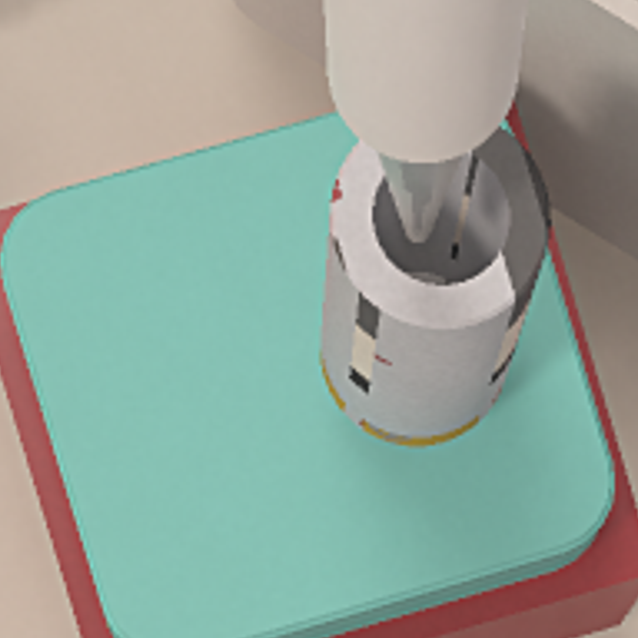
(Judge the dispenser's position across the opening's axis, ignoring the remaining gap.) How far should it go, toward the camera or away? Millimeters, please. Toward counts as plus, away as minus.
-3.0 mm
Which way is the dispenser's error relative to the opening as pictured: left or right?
Left
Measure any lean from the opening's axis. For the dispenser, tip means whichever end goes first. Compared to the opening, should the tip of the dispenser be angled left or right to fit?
Left.
